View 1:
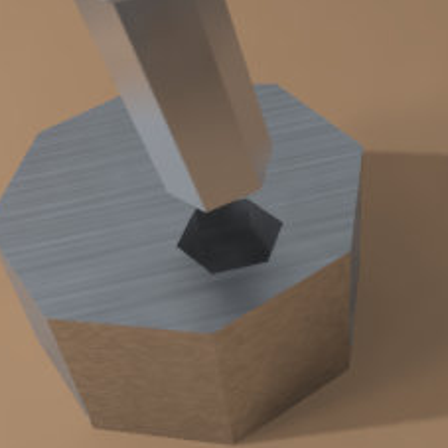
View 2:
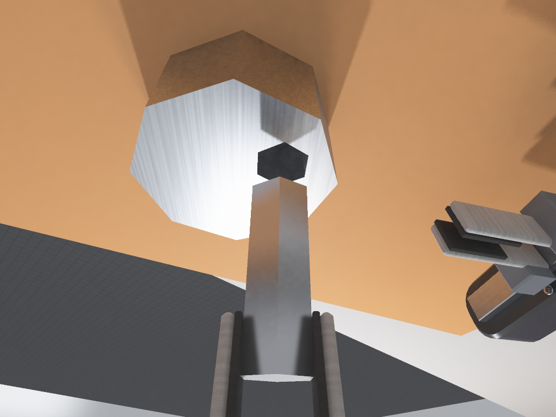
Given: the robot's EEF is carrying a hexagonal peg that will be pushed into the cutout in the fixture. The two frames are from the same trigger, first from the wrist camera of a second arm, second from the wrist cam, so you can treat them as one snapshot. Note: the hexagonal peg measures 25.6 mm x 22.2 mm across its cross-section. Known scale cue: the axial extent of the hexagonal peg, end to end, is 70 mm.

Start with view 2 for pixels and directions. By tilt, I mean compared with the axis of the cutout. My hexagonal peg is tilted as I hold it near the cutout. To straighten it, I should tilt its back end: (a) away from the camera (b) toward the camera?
b
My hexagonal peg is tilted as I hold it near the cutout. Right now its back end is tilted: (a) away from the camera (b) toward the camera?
a
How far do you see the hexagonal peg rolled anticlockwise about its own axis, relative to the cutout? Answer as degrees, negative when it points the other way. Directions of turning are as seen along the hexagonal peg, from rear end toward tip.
4
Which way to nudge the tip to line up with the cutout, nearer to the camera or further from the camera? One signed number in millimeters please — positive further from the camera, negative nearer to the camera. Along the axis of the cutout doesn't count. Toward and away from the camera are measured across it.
0.1
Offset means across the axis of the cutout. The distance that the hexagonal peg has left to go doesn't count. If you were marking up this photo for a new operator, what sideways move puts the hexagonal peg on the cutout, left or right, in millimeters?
Right, 1.2 mm
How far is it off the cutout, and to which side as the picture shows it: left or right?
1.2 mm to the left
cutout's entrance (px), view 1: (230, 234)
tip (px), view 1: (220, 170)
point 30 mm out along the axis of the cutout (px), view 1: (215, 134)
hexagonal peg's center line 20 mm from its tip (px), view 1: (192, 100)
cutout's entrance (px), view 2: (282, 165)
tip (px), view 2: (279, 194)
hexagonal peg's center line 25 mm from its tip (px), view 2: (278, 248)
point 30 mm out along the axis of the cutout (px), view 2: (282, 213)
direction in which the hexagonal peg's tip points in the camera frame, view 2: [0.02, -0.85, 0.53]
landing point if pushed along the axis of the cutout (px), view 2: (279, 164)
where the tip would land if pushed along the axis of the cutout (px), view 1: (229, 231)
